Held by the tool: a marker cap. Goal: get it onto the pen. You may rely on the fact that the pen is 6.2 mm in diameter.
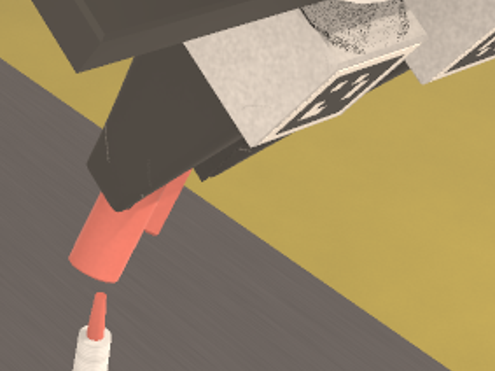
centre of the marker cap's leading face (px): (92, 270)
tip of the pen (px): (100, 295)
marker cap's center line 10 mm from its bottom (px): (119, 217)
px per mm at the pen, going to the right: 6.0
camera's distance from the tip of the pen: 21.2 cm
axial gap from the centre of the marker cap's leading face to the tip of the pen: 4.1 mm
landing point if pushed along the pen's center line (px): (89, 289)
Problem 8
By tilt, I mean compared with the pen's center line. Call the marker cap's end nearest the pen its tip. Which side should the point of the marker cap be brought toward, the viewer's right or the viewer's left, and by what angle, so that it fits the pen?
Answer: The viewer's right, 18.1°
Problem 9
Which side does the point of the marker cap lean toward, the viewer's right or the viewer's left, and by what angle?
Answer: The viewer's left, 18.1°
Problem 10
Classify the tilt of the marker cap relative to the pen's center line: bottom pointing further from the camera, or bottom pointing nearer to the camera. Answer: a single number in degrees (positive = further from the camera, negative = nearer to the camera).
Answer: -21.5
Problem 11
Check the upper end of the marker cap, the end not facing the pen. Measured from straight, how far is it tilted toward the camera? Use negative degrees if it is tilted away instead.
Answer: -21.5°
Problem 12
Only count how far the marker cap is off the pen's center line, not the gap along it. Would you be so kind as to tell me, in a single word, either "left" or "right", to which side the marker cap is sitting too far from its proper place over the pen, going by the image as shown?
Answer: left
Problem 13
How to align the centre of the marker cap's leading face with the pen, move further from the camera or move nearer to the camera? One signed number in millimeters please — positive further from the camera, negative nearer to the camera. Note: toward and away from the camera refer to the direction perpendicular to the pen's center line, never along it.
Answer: -1.4
